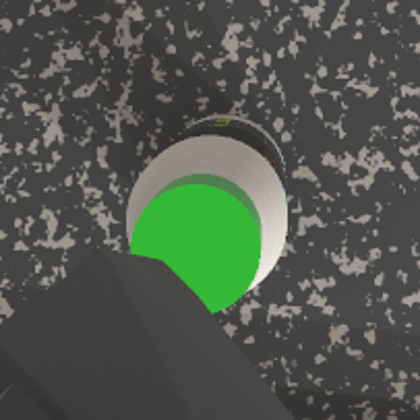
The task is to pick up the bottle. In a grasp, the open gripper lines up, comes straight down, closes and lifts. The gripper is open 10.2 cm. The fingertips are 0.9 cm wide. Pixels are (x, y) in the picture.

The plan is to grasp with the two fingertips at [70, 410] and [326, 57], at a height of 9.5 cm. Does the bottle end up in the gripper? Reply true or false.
true
